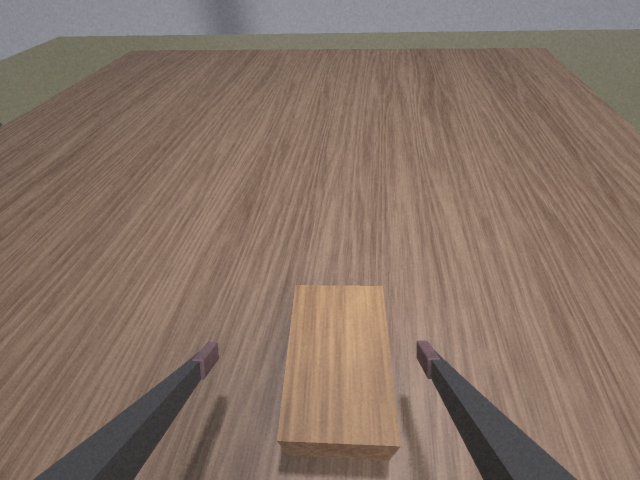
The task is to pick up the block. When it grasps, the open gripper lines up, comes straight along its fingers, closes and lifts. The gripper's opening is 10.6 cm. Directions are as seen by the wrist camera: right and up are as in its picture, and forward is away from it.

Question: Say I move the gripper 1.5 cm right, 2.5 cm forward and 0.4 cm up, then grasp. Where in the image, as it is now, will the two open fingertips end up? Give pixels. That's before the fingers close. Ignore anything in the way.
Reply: (256, 329) and (428, 327)

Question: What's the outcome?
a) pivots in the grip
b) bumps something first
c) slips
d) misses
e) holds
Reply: e

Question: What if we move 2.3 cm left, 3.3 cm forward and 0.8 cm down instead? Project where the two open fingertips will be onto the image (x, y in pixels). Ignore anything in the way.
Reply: (200, 344) and (363, 343)

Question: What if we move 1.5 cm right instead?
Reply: (246, 350) and (444, 349)
